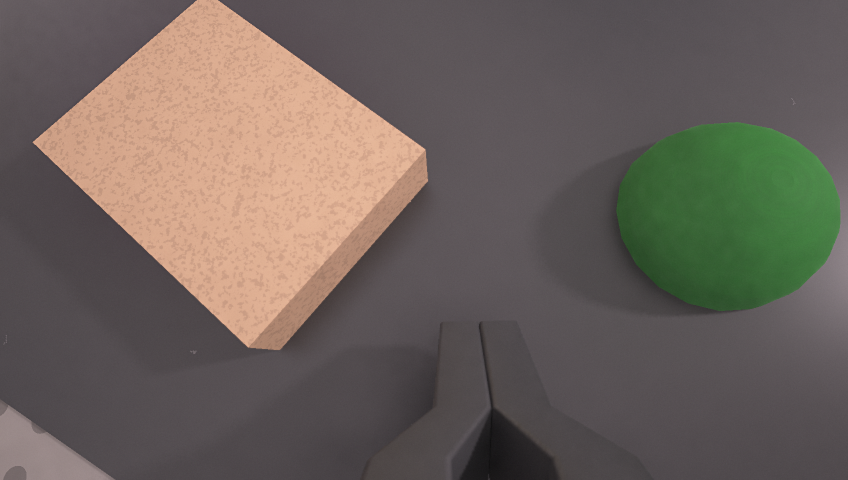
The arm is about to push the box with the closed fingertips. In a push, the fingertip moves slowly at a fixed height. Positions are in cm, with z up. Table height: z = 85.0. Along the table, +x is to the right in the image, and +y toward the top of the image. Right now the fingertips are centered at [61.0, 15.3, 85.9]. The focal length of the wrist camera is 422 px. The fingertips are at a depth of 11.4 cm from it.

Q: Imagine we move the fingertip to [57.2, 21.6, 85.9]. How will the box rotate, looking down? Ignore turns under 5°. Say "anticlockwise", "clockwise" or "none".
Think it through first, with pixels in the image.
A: The push goes from [478, 356] to [351, 149].
In the image, it goes mostly up.
The center of mass is at [241, 162]. Projected to the push's height, it's at [244, 165].
The push's line passes right of the center of mass.
Pushing up, right of the center of mass, turns it counterclockwise.
Answer: anticlockwise
